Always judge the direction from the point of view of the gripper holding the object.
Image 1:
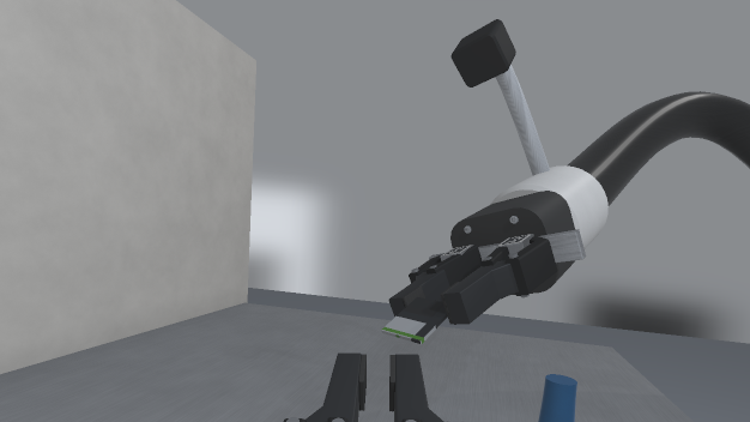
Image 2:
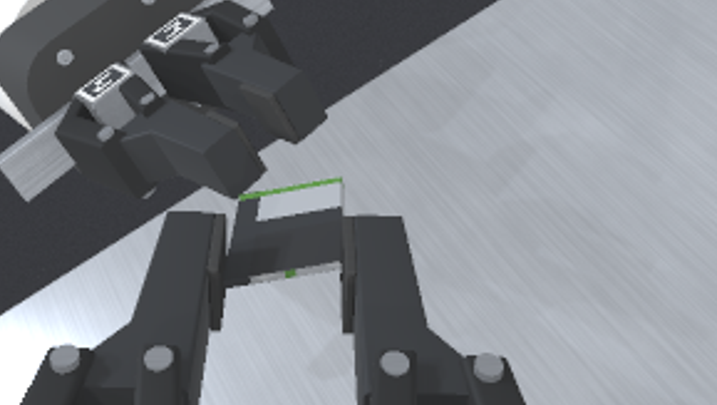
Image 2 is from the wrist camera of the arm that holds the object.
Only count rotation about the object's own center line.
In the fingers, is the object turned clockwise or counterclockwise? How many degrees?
14 degrees counterclockwise

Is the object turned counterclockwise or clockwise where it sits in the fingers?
Counterclockwise
